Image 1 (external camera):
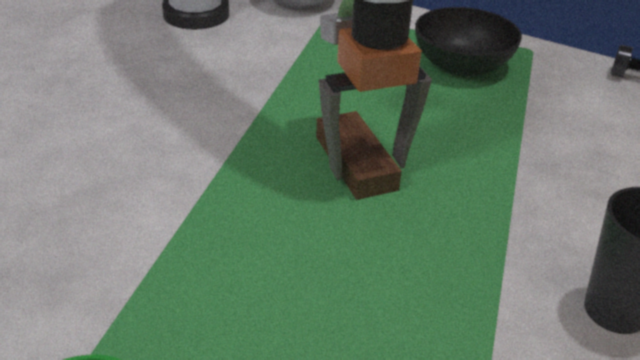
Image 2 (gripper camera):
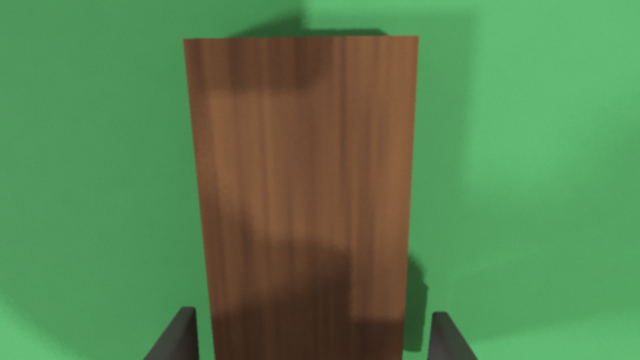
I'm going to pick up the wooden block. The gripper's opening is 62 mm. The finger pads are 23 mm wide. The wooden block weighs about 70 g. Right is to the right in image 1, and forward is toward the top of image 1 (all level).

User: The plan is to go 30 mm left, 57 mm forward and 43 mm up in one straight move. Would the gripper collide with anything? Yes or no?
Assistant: No
